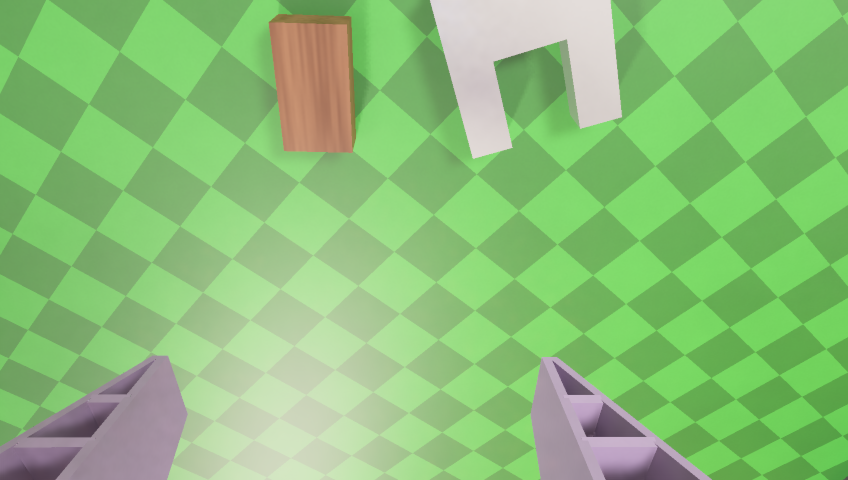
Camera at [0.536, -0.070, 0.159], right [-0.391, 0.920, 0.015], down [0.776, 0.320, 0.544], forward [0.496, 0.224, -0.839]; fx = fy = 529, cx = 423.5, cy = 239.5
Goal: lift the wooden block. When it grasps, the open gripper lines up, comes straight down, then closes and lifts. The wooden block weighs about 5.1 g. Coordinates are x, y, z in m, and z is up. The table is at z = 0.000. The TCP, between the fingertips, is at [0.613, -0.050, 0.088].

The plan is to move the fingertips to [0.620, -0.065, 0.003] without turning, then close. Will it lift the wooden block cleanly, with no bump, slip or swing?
No

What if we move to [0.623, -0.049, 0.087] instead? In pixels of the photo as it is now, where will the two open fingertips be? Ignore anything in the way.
[177, 413] and [515, 413]

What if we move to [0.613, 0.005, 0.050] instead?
[432, 327] and [680, 328]
